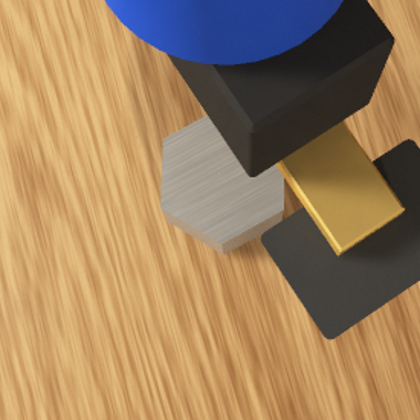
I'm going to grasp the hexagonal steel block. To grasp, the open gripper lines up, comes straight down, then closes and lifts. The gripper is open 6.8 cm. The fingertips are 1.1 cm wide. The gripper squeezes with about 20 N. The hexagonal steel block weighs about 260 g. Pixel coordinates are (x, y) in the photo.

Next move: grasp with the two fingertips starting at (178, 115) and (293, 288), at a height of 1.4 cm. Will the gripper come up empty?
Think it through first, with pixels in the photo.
Way in: clear.
The fingers overlap it by 1.2 cm from their tips.
Width at the pads: 3.8 cm
Once gripped, the pads press on it head-on.
Weight: about 260 g
Center of mass: (224, 182), 0.1 cm horizontally from the middle of where it's gripped
The pads can hold that.
Answer: No
